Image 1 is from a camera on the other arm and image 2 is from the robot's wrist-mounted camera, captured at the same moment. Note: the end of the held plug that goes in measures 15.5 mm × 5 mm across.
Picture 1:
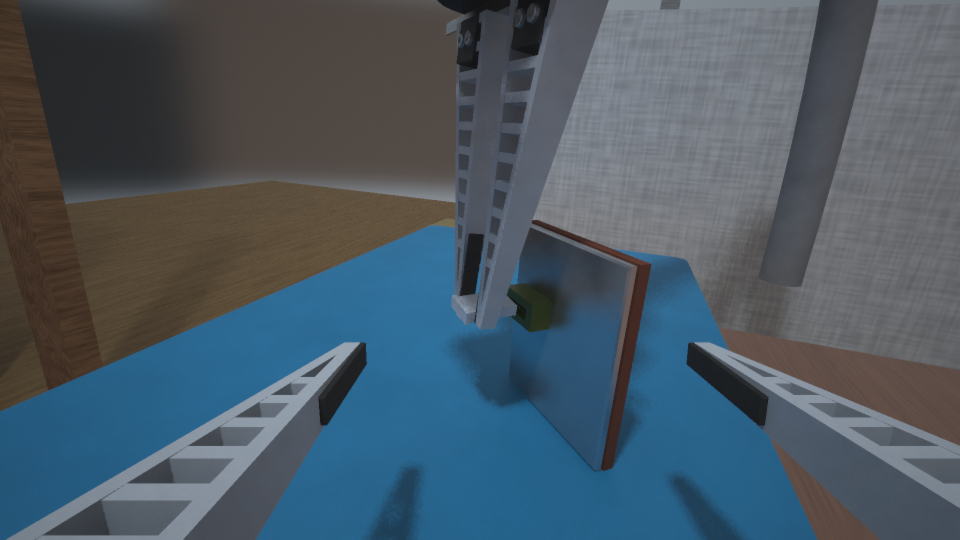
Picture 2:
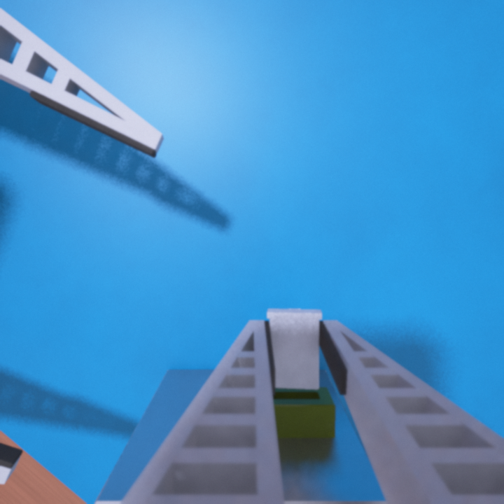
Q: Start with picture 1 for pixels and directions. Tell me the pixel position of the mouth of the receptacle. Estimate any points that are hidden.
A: [516, 307]
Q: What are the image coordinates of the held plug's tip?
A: [508, 302]
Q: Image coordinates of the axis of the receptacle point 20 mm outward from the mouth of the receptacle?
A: [477, 313]
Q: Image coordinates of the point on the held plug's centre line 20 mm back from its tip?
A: [468, 308]
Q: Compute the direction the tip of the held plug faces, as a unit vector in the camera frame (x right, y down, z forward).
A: [0.91, -0.10, 0.41]
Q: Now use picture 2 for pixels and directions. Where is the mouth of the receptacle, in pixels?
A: [294, 395]
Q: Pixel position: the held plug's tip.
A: [293, 385]
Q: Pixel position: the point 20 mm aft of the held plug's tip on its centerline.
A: [294, 324]
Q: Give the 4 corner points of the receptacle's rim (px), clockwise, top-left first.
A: [270, 391], [317, 391], [320, 399], [271, 399]
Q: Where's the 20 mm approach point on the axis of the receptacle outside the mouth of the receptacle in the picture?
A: [295, 336]
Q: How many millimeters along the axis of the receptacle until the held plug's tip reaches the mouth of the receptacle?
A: 5 mm
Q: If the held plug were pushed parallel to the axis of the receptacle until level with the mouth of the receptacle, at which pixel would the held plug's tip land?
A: [293, 400]
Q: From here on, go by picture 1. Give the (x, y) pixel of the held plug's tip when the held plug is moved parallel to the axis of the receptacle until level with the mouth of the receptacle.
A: [518, 301]
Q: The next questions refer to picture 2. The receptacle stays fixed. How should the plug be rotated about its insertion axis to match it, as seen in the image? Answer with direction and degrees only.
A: counterclockwise 6 degrees
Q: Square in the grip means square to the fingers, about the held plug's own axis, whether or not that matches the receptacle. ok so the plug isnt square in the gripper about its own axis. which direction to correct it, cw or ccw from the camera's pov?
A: ccw
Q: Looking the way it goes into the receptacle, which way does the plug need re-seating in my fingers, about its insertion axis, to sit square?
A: Counterclockwise
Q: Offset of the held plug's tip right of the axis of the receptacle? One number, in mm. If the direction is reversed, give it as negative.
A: 0
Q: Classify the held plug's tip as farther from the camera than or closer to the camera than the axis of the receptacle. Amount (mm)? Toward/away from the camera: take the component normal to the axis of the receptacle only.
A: Closer, 4 mm
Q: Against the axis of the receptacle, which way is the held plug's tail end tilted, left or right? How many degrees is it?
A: 0°
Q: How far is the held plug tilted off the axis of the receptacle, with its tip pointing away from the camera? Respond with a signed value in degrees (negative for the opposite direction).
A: -1
